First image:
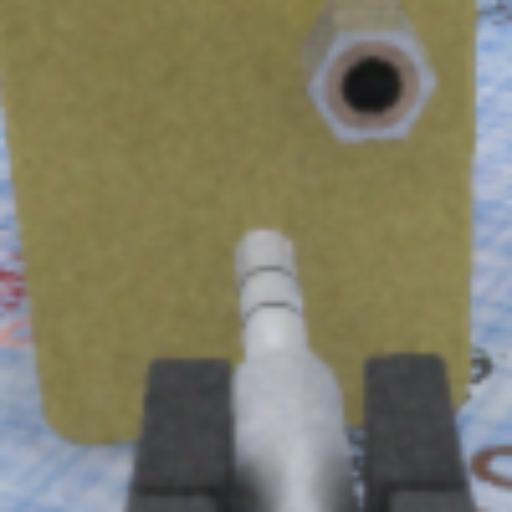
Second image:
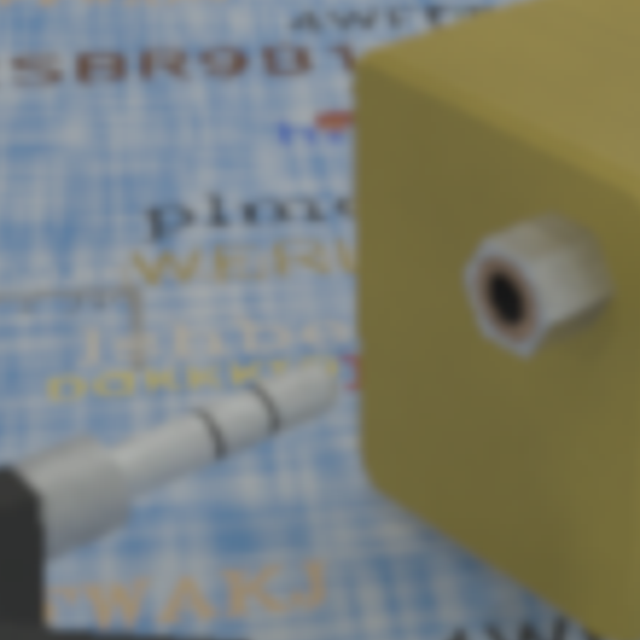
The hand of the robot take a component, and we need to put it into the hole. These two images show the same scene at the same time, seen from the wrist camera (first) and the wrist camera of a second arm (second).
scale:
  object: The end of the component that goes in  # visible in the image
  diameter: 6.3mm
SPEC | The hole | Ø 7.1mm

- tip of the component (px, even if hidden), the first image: (264, 252)
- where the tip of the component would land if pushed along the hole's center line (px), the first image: (254, 187)
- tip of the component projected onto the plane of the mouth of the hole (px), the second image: (427, 337)
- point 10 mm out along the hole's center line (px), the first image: (382, 124)
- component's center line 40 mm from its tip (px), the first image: (290, 454)
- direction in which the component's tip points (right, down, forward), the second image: [0.66, -0.33, 0.68]
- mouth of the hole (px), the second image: (506, 299)
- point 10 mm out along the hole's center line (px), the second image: (440, 328)
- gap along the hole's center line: 15.7 mm
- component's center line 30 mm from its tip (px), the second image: (100, 481)
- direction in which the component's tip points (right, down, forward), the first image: [-0.11, -0.60, 0.79]
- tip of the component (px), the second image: (324, 383)

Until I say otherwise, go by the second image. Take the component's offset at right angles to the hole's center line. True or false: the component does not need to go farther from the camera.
True
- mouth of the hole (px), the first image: (371, 86)

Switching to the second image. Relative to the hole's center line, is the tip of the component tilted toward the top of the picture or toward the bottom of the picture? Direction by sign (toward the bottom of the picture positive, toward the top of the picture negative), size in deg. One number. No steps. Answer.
1

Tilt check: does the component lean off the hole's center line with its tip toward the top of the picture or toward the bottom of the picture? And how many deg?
down, 1 degree

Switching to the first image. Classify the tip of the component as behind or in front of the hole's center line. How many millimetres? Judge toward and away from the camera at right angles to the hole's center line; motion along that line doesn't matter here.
behind, 9.2 mm

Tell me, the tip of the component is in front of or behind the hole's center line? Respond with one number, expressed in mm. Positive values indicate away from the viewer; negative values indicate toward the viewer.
9.2

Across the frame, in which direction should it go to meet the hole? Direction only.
right
